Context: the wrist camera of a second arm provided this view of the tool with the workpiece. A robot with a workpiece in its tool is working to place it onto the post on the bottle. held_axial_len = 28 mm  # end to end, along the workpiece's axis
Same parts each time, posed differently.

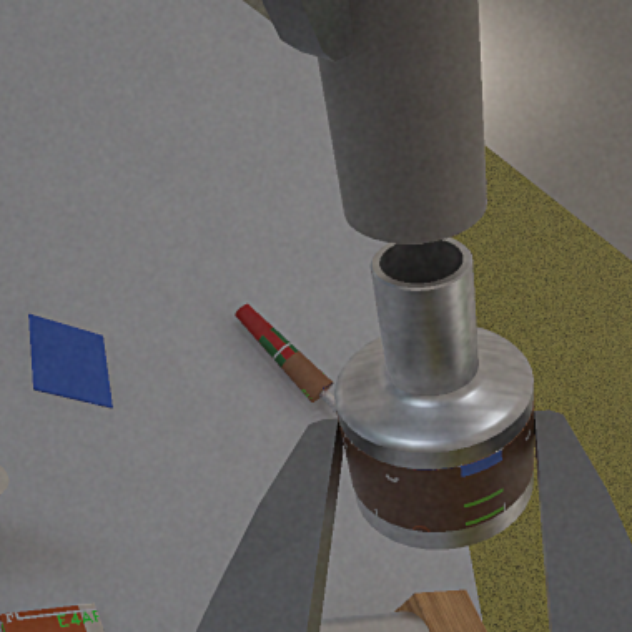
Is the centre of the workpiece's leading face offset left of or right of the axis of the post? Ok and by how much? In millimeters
0.0 mm

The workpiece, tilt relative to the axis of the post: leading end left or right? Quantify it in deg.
0°

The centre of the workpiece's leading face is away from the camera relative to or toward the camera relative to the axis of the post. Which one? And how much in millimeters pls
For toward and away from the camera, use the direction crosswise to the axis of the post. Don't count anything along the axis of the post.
0.0 mm
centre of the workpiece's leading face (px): (416, 207)
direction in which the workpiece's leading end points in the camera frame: [0.02, 0.73, 0.68]

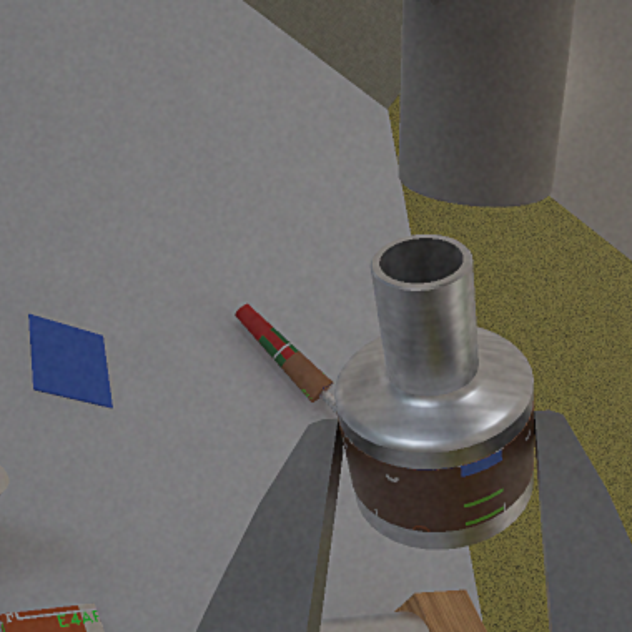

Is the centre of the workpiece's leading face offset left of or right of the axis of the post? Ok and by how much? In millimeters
right, 6.9 mm

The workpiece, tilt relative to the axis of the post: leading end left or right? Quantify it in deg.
left, 8°

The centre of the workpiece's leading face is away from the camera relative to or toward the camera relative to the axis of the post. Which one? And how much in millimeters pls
toward, 5.9 mm
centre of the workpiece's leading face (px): (475, 183)
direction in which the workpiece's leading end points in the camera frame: [-0.10, 0.85, 0.52]

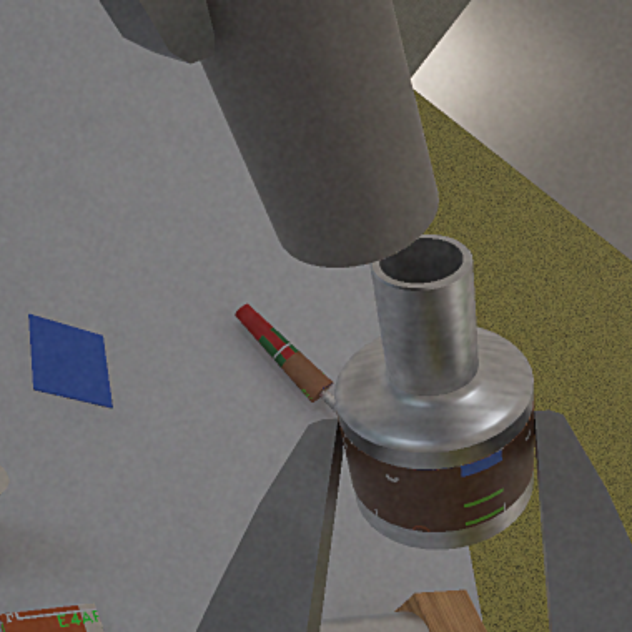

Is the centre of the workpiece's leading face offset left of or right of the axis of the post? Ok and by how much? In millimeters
left, 6.2 mm

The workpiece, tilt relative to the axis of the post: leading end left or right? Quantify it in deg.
right, 8°

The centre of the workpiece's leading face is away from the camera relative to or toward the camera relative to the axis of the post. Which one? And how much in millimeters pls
toward, 11.7 mm
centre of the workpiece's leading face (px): (358, 214)
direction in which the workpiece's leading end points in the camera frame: [0.13, 0.62, 0.78]

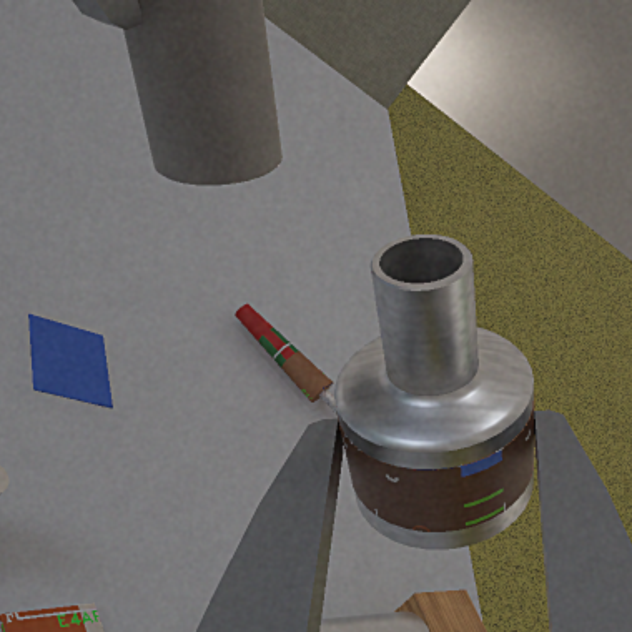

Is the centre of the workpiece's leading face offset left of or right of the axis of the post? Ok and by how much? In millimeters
left, 22.6 mm

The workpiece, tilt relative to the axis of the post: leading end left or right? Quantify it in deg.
left, 5°

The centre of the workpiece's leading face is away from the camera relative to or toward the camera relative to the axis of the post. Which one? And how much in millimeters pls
away, 25.1 mm
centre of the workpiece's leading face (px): (219, 161)
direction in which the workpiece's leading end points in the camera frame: [-0.04, 0.79, 0.62]

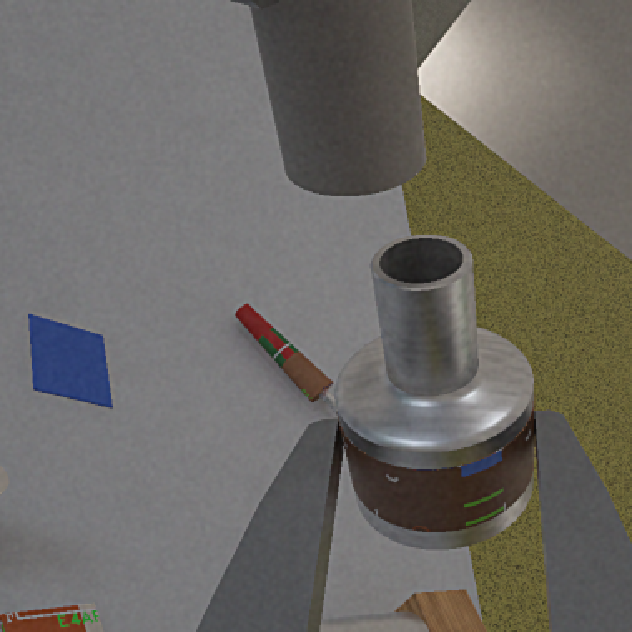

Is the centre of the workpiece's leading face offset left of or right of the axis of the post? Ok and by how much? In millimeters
left, 6.2 mm

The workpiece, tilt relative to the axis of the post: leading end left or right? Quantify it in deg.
0°

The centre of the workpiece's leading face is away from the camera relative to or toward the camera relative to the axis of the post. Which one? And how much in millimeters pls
away, 6.1 mm
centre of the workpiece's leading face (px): (356, 163)
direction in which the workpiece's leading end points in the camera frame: [0.02, 0.73, 0.68]

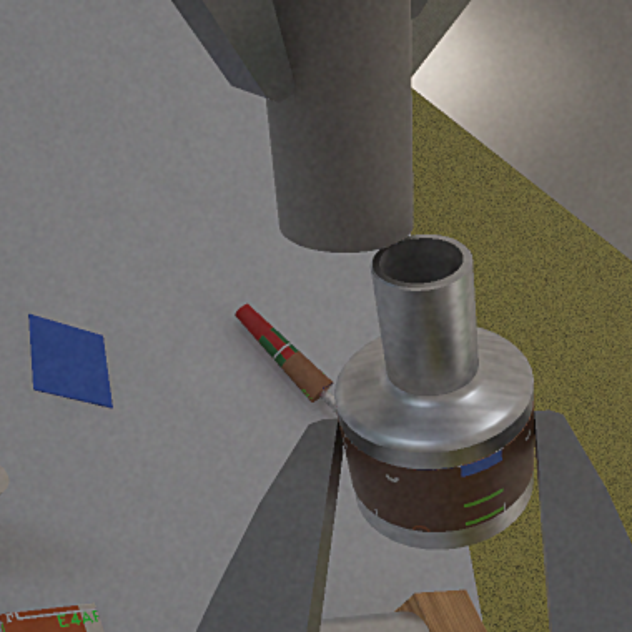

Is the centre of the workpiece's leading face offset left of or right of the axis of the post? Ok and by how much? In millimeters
left, 8.5 mm

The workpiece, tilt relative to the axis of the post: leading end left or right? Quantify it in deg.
left, 6°

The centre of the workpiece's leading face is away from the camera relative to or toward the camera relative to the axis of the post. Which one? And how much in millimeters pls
away, 7.3 mm
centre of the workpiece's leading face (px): (347, 226)
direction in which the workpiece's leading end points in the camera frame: [-0.06, 0.82, 0.57]

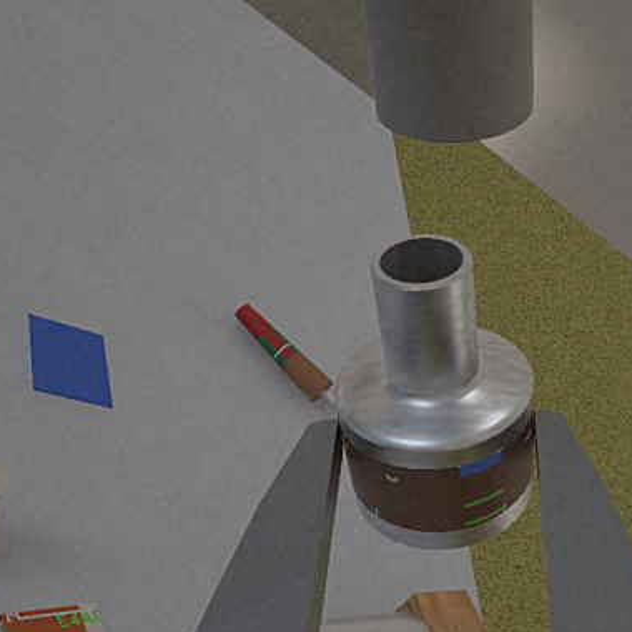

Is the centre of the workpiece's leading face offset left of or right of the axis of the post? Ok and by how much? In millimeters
right, 5.3 mm

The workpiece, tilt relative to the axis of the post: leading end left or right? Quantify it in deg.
0°

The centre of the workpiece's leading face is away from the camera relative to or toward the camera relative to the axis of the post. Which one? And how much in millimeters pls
toward, 1.7 mm
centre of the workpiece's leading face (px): (455, 109)
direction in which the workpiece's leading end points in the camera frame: [0.02, 0.73, 0.68]

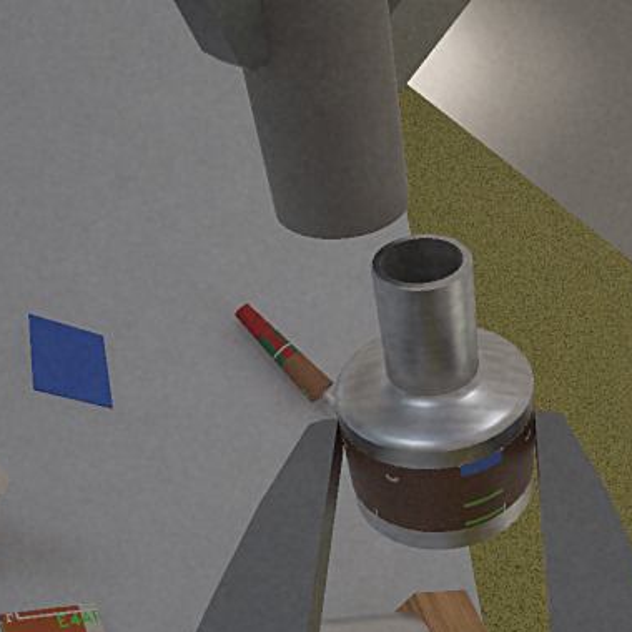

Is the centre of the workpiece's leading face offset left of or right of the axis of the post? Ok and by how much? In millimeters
left, 8.6 mm

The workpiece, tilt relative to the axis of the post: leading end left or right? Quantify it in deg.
0°

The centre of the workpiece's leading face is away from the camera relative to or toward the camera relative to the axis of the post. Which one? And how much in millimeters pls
away, 8.3 mm
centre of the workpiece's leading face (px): (343, 205)
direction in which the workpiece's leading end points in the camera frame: [0.02, 0.73, 0.68]
